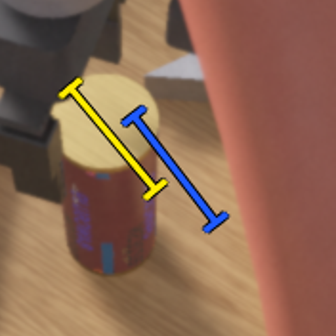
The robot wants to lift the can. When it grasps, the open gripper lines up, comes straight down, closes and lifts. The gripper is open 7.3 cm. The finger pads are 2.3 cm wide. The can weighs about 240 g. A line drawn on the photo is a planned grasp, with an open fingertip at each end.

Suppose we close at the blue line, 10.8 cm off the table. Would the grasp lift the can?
No
